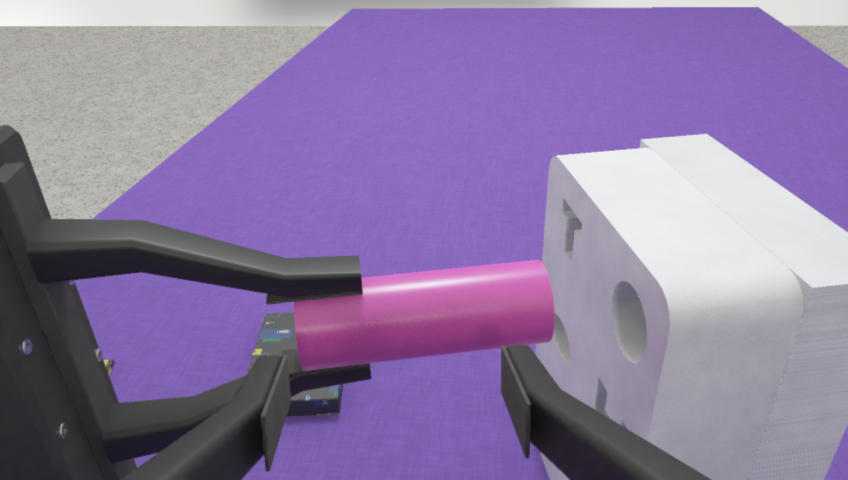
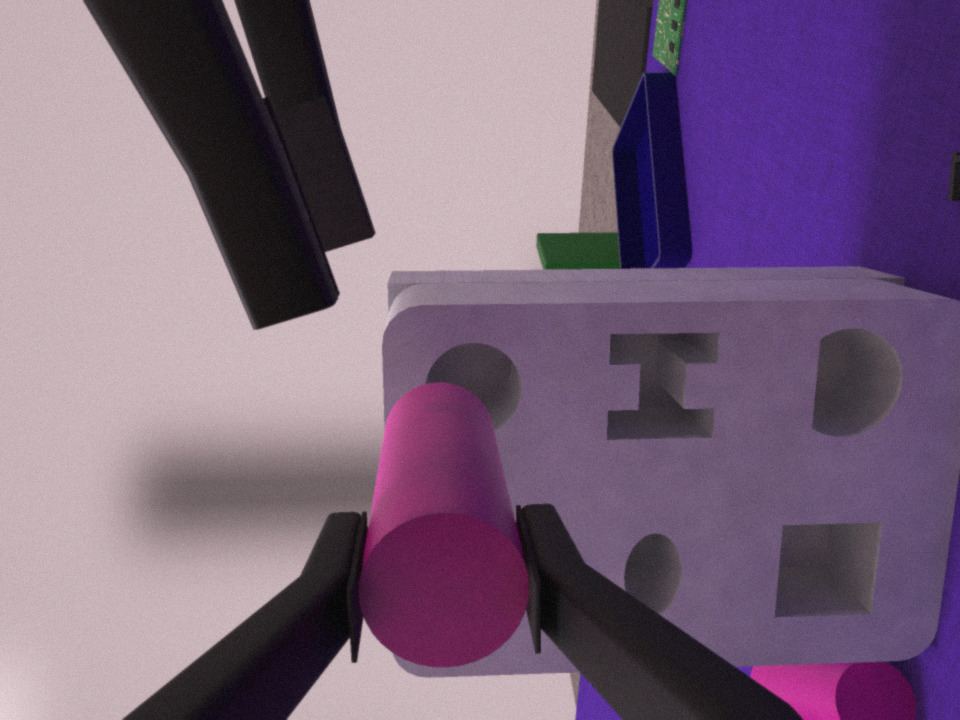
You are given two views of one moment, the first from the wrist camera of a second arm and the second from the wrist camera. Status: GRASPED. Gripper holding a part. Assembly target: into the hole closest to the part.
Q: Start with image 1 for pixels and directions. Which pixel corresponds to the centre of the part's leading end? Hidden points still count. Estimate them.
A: (541, 301)

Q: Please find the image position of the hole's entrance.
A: (628, 321)

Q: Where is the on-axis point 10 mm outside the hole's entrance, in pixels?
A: (601, 324)

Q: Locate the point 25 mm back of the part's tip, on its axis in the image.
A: (472, 308)

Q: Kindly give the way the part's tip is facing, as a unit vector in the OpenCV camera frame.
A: [0.99, -0.10, 0.10]

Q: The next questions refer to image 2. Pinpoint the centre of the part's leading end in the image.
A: (439, 434)

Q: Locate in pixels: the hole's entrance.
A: (473, 390)

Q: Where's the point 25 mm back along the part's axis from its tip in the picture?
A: (440, 467)

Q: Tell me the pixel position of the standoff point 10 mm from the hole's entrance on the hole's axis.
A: (475, 399)

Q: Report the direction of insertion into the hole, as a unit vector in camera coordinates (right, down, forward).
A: [-0.06, -0.24, 0.97]

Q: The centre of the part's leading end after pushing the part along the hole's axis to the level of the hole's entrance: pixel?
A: (438, 401)

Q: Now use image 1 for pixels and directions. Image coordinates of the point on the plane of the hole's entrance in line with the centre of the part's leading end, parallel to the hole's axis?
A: (628, 291)

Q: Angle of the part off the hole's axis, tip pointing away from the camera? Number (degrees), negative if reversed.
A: 0

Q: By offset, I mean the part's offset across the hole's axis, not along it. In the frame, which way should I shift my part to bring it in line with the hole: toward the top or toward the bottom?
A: bottom

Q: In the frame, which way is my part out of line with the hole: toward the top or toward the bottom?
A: top

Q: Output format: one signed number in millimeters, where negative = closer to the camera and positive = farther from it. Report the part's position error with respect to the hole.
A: -4.1

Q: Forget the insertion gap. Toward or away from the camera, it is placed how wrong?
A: Too much toward the camera

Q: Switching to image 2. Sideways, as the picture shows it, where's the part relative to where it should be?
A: Too far left

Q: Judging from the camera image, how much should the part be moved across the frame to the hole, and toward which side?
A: 11.2 mm toward the right
